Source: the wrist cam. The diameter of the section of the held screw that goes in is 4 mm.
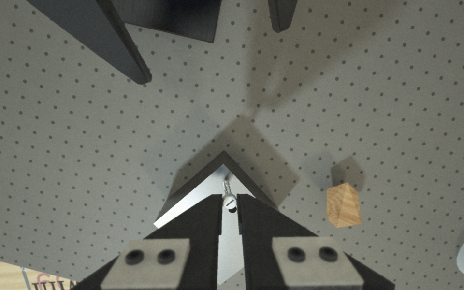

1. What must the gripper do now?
Swing the held screw's rear end 5° left and 2° toward the camera, pivoting on its tip. Shift the held screw 3.6 mm right and 19.0 mm away from the camera. Then push it straight in.
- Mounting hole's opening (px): [232, 209]
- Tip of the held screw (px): [226, 182]
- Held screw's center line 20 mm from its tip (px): [229, 198]
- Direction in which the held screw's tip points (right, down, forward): [-0.08, -0.26, 0.96]
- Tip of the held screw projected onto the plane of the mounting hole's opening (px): [226, 181]
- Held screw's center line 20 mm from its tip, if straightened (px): [226, 197]
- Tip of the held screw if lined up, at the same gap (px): [232, 210]
